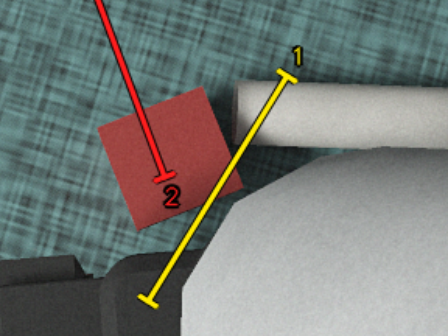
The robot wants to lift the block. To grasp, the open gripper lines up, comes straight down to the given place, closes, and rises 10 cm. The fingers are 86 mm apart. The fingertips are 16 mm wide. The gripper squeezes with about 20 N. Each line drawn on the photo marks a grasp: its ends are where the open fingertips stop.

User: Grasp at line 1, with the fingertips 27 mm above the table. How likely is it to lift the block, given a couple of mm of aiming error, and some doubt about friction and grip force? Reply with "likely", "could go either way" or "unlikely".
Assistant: unlikely
